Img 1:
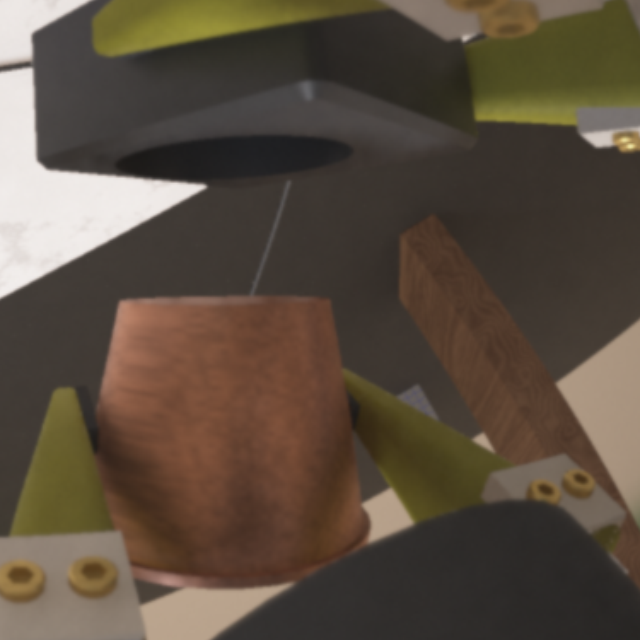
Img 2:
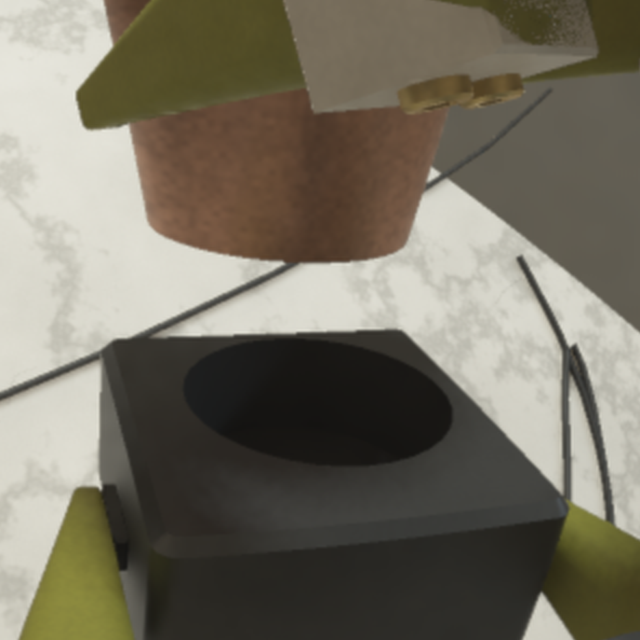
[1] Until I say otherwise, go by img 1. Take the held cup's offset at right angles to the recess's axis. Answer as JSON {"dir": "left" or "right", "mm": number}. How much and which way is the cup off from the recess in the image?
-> {"dir": "left", "mm": 3}
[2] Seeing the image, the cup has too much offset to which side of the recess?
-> The left
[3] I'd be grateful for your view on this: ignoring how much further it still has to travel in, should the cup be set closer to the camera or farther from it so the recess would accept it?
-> closer
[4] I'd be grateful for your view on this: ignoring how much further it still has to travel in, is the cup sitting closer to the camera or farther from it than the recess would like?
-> farther
